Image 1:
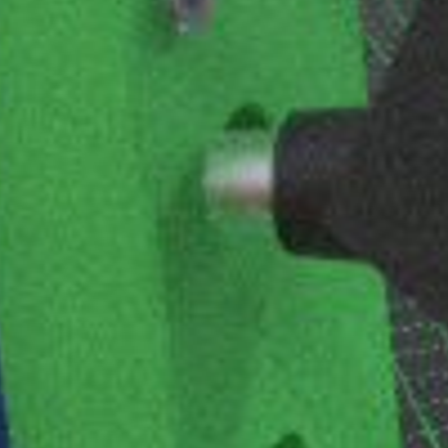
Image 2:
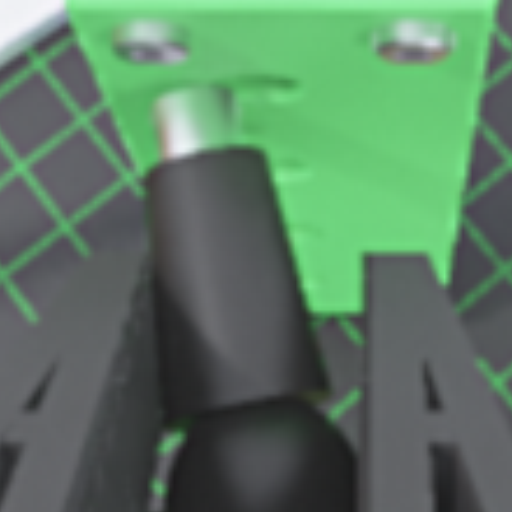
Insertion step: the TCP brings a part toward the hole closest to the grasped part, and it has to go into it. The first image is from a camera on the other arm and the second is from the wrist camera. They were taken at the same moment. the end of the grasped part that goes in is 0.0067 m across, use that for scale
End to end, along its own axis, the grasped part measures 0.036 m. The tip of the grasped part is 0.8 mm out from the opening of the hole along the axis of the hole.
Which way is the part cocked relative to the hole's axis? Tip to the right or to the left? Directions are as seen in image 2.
left
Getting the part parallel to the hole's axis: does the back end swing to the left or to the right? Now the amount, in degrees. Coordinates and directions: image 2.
12° left
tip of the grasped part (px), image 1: [219, 182]
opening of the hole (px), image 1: [247, 157]
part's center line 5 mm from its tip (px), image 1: [290, 183]
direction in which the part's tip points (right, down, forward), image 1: [-0.98, -0.01, 0.22]
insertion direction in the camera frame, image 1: [-0.91, -0.07, 0.41]
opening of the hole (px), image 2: [257, 89]
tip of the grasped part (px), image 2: [192, 99]
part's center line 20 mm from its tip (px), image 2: [239, 359]
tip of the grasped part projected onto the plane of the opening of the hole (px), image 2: [193, 89]
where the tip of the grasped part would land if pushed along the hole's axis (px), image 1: [209, 181]
